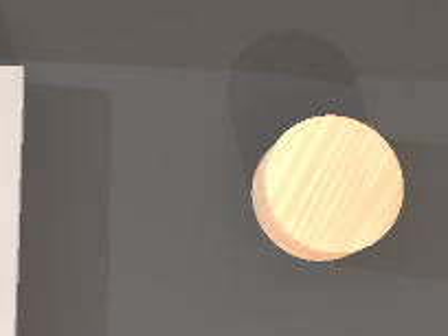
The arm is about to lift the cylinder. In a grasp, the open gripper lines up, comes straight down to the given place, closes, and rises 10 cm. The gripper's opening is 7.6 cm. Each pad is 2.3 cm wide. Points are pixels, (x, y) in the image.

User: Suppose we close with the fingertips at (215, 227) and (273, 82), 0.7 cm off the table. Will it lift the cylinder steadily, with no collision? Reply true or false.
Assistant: false
